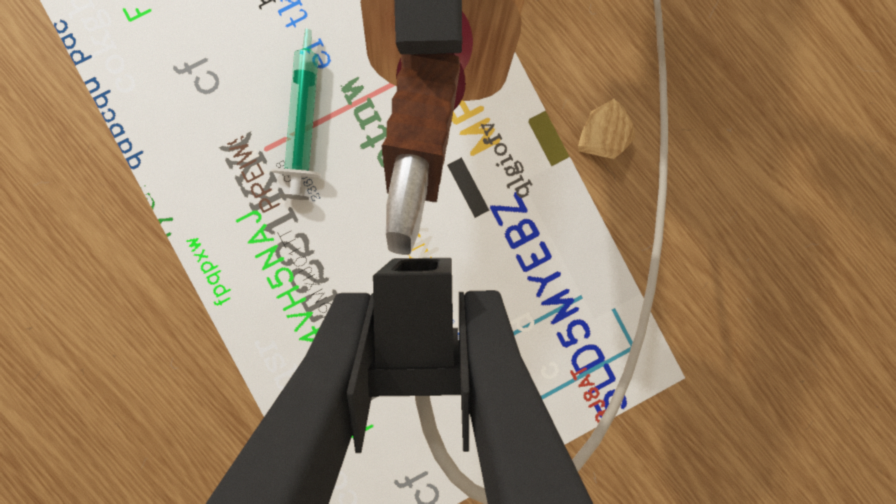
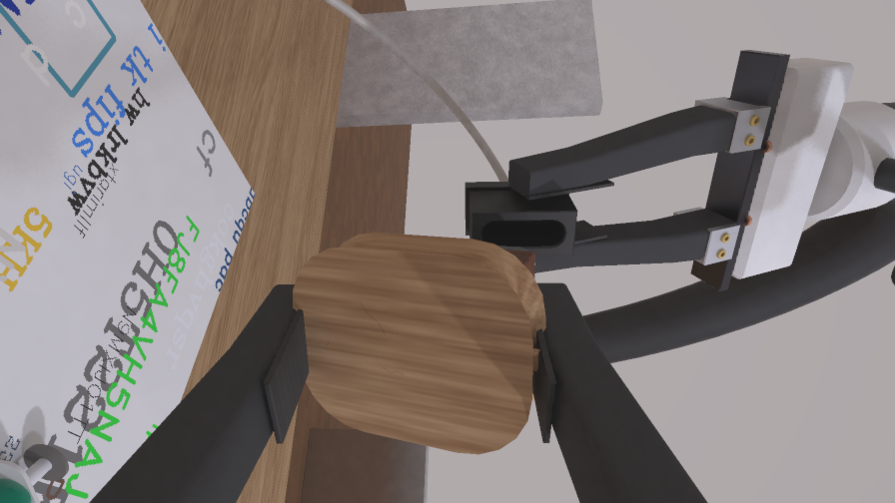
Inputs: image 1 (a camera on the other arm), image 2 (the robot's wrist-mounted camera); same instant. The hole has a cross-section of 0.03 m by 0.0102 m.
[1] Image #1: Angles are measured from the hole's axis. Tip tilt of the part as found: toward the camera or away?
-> As found, the tip is tilted 20° toward the camera.
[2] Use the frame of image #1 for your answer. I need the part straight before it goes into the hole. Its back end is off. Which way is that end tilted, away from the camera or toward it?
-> Away from the camera.
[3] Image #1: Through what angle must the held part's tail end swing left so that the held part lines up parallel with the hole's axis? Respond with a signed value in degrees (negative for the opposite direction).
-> +12
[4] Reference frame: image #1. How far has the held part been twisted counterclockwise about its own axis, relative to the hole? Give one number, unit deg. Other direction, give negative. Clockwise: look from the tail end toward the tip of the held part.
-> +3
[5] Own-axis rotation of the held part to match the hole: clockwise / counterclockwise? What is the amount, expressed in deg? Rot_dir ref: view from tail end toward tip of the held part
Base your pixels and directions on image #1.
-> clockwise, 3°
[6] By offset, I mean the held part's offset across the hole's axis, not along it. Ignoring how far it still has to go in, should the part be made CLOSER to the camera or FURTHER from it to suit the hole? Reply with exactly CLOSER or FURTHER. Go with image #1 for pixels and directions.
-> CLOSER
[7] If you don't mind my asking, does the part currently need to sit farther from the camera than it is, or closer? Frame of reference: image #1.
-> closer
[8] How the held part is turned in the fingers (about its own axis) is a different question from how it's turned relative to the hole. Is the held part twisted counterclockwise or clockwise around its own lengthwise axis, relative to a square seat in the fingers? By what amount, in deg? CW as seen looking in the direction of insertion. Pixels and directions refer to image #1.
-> counterclockwise, 1°
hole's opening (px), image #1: [417, 264]
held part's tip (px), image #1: [398, 244]
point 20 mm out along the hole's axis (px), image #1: [415, 186]
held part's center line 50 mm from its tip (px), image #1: [430, 87]
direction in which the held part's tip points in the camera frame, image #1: [-0.16, 0.95, -0.27]
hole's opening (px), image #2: [523, 234]
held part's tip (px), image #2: [499, 254]
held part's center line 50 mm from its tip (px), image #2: [449, 305]
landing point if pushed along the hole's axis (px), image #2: [498, 248]
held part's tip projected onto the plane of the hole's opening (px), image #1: [399, 261]
